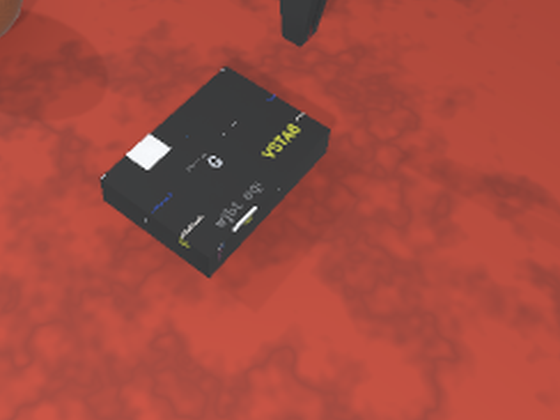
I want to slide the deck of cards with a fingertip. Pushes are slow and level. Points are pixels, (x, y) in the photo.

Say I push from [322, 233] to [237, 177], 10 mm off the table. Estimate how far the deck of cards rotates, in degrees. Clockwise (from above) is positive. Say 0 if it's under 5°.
0
